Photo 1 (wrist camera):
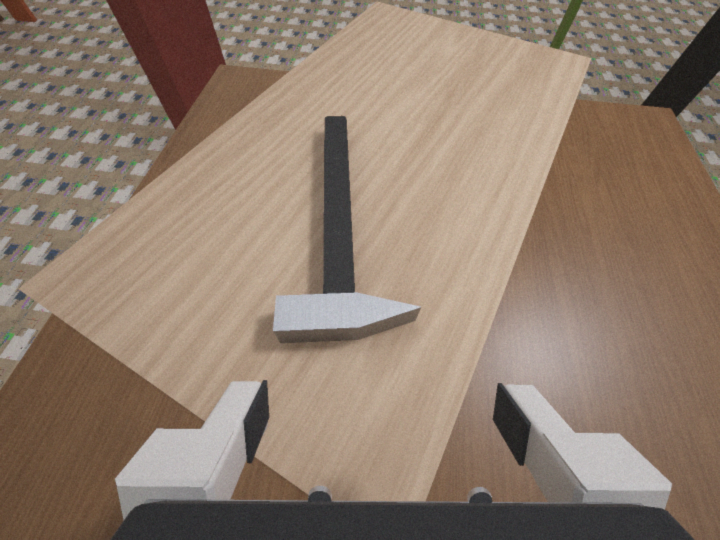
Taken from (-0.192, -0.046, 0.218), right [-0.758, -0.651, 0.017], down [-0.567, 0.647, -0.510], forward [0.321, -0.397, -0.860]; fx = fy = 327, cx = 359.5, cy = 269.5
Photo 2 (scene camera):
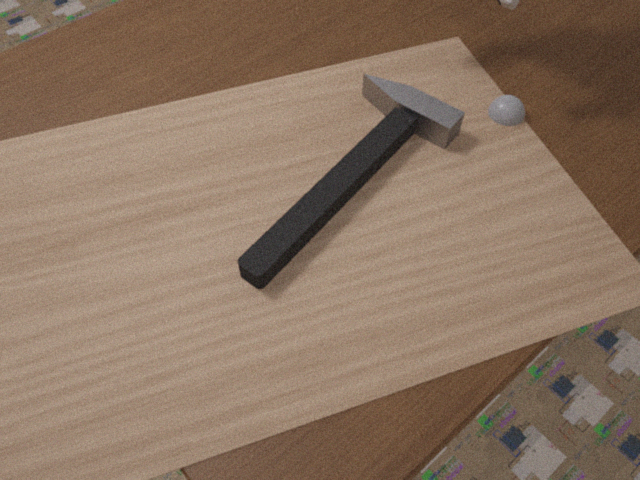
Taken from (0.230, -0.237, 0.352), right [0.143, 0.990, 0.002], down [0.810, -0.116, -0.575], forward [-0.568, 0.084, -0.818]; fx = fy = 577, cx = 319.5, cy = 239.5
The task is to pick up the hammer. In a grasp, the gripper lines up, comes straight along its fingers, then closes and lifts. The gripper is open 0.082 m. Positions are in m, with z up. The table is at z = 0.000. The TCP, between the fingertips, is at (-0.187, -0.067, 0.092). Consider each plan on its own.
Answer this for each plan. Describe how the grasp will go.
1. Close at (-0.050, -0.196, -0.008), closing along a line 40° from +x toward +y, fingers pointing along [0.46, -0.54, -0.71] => A finger hits the table on the way in.
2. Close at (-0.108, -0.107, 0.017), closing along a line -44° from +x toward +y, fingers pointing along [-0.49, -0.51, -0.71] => It's held firmly, and lifts cleanly.
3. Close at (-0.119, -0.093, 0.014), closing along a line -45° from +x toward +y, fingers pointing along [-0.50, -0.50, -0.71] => It's held firmly, and lifts cleanly.
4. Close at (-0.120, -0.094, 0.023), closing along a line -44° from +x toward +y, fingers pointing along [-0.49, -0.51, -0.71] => It's held firmly, and lifts cleanly.
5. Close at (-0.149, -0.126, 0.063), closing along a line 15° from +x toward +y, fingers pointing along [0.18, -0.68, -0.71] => The fingers miss it, and close on air.
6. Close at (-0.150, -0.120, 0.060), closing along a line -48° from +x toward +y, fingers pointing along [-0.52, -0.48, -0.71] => The fingers miss it, and close on air.
